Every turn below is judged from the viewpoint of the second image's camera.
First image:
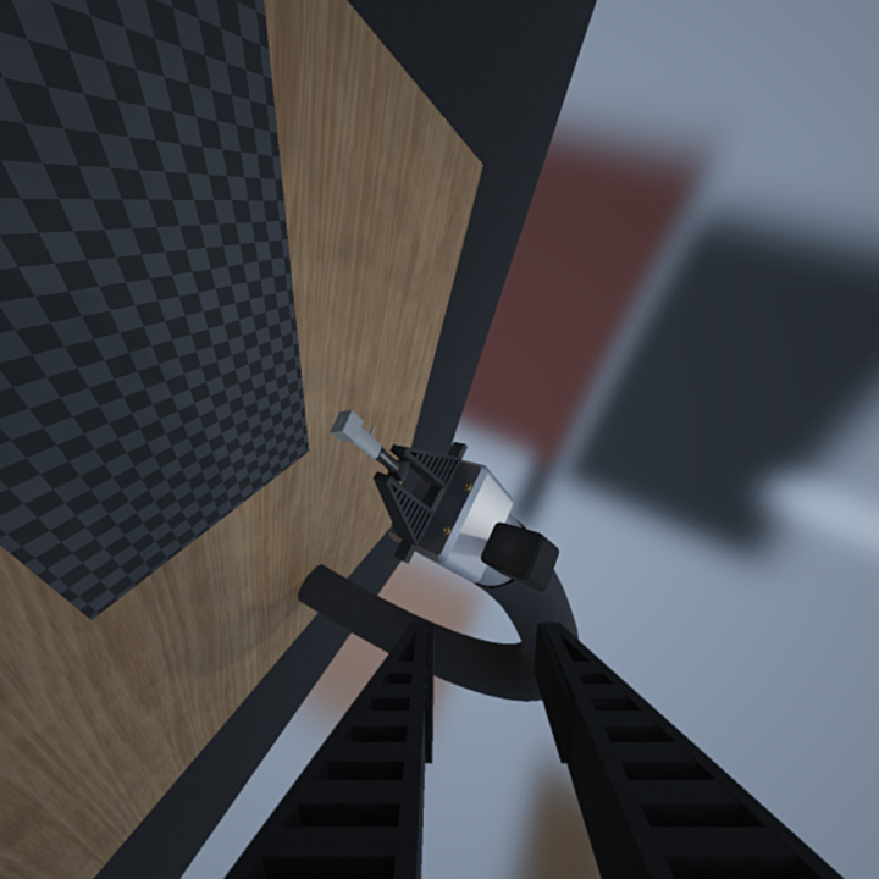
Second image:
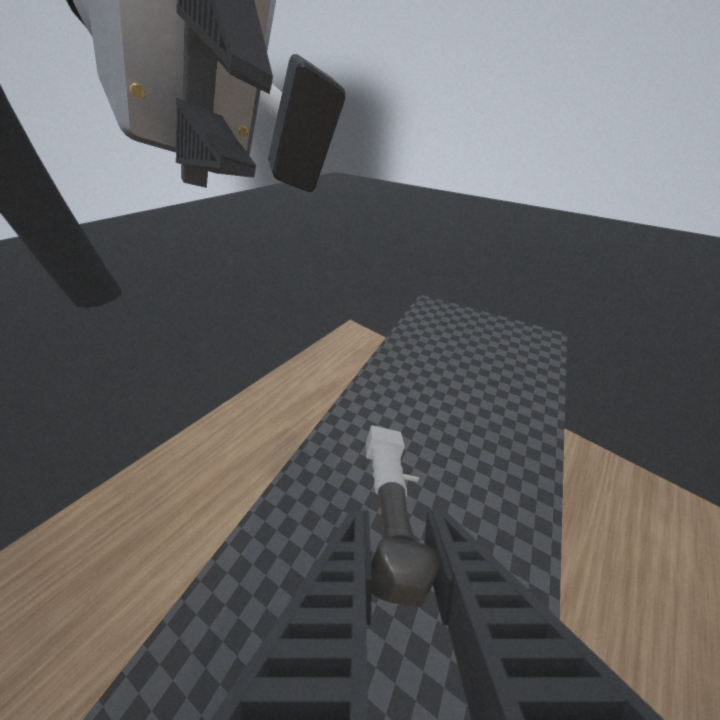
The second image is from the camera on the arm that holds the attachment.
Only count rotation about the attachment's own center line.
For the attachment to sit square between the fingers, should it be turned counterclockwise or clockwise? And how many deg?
Counterclockwise, 14°
